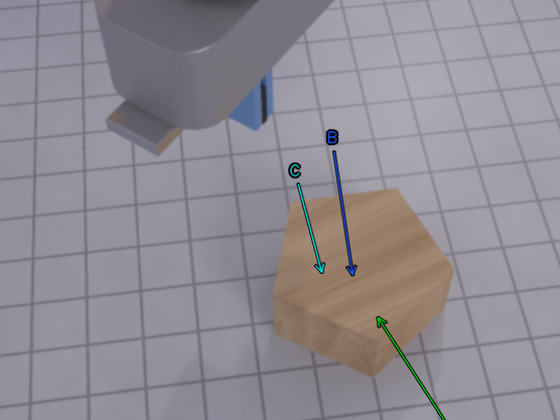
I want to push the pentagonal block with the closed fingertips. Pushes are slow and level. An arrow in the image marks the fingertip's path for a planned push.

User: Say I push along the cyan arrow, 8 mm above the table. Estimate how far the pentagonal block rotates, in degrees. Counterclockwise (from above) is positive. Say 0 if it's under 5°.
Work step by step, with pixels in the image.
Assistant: The push goes from (298, 183) to (321, 272).
In the image, it goes mostly down.
The center of mass is at (356, 277). Projected to the push's height, it's at (355, 287).
The push's line passes left of the center of mass.
Pushing down, left of the center of mass, turns it counterclockwise.
Answer: 30
